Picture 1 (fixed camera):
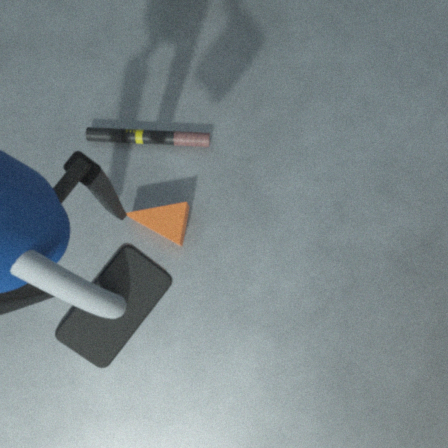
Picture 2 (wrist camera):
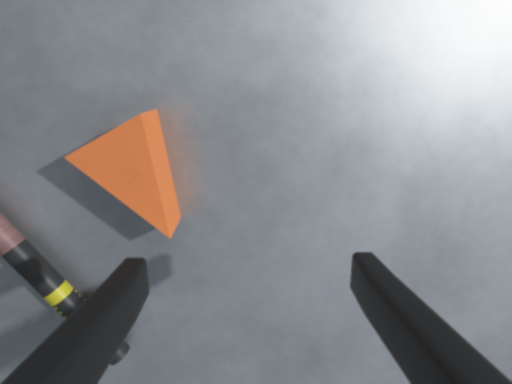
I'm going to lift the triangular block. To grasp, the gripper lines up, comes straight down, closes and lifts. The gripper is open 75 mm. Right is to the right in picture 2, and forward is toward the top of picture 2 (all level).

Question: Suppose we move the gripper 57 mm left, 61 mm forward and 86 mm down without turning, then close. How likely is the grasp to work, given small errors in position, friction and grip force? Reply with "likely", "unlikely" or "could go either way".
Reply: could go either way

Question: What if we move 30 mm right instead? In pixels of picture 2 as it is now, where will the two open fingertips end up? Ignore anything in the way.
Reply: [230, 275] and [431, 270]

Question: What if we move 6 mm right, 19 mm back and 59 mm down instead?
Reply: [191, 252] and [329, 248]

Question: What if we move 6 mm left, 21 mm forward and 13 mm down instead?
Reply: [135, 211] and [329, 207]

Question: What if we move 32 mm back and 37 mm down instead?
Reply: [173, 294] and [324, 290]

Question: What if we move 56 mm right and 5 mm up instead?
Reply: [302, 282] and [508, 276]

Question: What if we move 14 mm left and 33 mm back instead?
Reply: [119, 351] and [309, 346]
